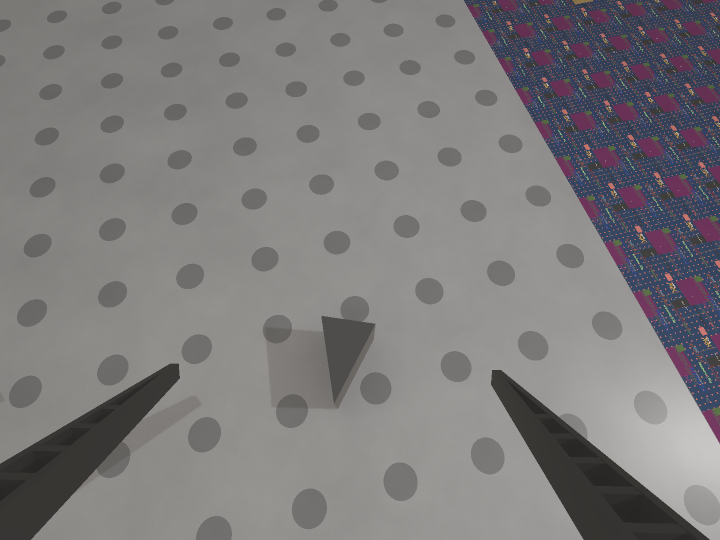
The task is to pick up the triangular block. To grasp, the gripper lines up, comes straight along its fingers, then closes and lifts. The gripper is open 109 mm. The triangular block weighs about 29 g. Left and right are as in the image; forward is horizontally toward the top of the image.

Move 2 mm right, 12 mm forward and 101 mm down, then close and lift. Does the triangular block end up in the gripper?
Yes.

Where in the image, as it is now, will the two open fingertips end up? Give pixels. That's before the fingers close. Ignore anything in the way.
(258, 378) and (440, 382)
